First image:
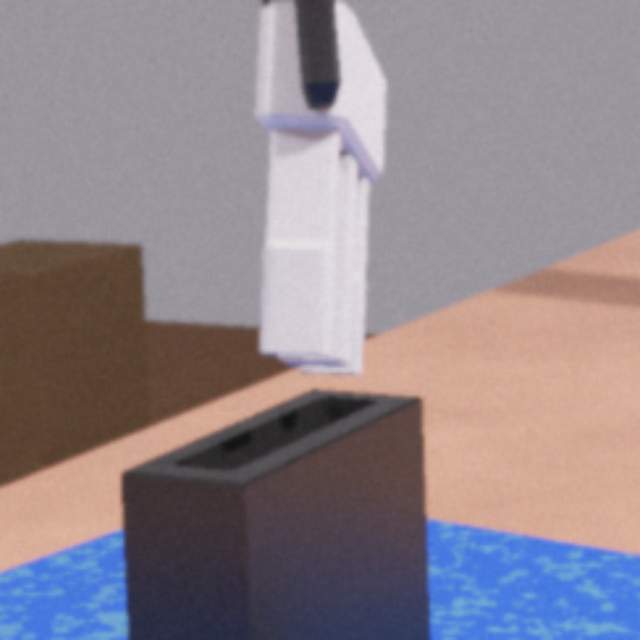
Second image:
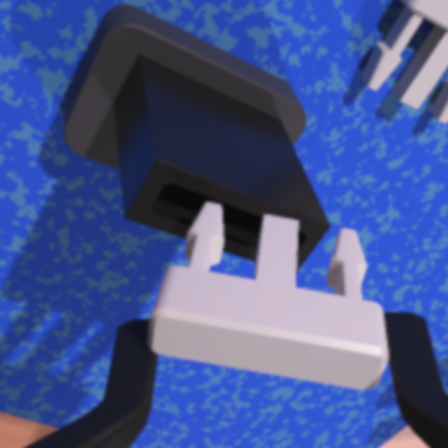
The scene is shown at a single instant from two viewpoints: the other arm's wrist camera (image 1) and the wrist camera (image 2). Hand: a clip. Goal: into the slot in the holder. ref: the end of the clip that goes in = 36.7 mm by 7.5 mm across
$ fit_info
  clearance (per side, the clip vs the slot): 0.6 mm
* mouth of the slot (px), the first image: (281, 430)
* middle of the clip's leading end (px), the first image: (314, 364)
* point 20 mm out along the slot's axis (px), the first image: (275, 269)
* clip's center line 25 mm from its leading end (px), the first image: (323, 156)
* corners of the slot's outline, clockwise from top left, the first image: (168, 465), (323, 395), (382, 400), (232, 471)
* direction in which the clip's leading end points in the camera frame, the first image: [-0.04, 0.98, -0.19]
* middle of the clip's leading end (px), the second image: (278, 230)
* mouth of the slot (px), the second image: (232, 223)
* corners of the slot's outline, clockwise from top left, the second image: (166, 180), (309, 234), (290, 261), (148, 211)
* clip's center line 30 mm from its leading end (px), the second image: (270, 319)
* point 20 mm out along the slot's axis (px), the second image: (249, 280)
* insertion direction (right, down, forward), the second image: [-0.21, -0.64, 0.74]
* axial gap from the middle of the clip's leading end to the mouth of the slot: 0.0098 m
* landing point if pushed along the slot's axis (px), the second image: (268, 205)
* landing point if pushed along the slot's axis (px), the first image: (317, 445)
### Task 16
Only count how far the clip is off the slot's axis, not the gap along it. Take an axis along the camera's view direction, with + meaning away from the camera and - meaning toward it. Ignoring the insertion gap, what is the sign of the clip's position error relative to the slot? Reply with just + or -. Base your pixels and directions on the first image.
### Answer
-
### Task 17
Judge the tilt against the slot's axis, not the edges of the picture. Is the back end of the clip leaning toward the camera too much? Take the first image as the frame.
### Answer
No
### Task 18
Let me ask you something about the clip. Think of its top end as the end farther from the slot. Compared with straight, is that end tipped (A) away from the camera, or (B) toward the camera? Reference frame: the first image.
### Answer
A
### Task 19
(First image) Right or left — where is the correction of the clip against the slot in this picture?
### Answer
Left
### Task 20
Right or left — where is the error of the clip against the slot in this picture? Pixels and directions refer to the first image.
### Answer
Right
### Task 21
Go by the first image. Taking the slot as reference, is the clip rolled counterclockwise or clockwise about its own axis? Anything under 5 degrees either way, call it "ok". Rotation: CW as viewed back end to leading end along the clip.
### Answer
counterclockwise
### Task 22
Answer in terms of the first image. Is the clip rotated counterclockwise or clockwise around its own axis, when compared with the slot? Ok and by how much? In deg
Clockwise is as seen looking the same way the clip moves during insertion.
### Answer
counterclockwise, 21 degrees
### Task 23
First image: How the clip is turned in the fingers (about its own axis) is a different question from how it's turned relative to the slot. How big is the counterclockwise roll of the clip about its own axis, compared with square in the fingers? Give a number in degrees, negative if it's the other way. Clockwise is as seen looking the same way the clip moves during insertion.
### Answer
-12
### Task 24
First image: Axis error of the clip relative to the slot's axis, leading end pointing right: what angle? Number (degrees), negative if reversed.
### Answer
-5
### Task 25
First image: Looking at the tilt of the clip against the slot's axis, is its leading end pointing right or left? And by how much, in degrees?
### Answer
left, 5 degrees
